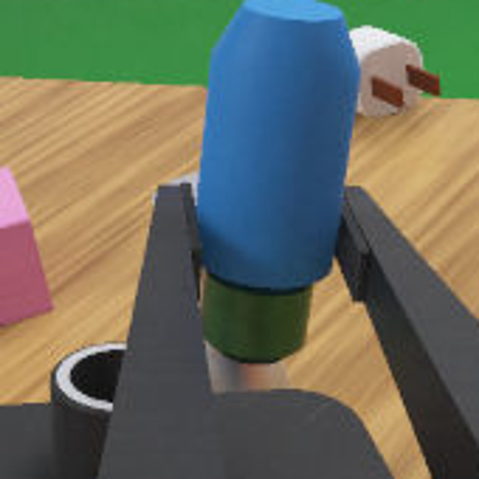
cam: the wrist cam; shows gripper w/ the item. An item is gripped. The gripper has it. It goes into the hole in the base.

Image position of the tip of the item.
[250, 345]

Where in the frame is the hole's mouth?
[122, 375]

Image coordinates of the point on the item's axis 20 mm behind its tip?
[266, 215]

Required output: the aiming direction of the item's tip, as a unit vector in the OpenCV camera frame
[-0.08, 0.93, 0.35]

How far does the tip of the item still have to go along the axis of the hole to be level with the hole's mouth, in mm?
7.4 mm

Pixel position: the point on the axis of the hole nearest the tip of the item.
[123, 330]

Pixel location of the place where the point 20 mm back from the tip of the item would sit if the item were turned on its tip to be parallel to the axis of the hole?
[257, 214]

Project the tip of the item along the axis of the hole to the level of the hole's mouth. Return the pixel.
[247, 391]

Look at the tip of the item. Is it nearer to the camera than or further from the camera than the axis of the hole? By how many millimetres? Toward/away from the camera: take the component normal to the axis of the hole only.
3.1 mm nearer

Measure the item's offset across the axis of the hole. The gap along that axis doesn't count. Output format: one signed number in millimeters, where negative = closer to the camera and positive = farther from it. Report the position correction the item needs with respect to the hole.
3.1

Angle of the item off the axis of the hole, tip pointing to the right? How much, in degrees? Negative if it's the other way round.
-4

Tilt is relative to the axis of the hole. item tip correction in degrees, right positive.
4

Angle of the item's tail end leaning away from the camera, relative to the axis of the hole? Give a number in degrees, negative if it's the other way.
-1

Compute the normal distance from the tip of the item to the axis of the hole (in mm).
18.5
